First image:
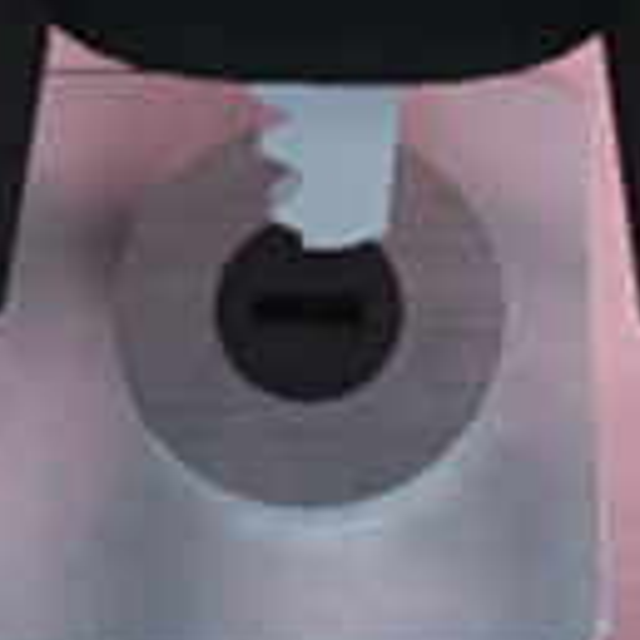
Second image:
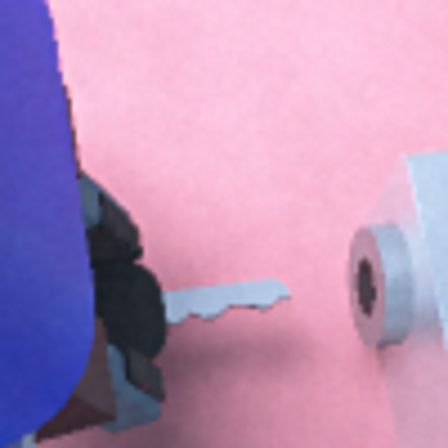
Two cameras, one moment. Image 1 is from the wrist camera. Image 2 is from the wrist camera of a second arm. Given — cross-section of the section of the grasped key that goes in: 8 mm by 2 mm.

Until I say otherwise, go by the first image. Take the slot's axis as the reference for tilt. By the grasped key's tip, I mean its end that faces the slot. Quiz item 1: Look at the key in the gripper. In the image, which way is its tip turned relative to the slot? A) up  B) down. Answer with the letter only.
B
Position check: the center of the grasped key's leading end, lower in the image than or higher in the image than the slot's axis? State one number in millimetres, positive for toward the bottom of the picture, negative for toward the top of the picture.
-0.4
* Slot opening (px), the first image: [308, 308]
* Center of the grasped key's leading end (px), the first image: [323, 232]
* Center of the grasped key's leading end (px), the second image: [288, 293]
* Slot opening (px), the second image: [366, 287]
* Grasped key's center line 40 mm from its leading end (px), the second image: [124, 314]
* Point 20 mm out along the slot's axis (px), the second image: [284, 298]
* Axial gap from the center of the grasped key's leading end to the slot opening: 18.6 mm
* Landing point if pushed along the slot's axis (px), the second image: [364, 283]
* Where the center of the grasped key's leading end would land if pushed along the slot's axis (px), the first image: [327, 302]
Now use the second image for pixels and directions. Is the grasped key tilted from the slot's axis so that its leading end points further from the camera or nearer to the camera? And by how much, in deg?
Nearer, 2 degrees
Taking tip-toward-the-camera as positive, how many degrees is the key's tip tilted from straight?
2 degrees
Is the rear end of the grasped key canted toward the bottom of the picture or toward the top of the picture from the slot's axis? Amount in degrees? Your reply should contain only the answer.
0 degrees
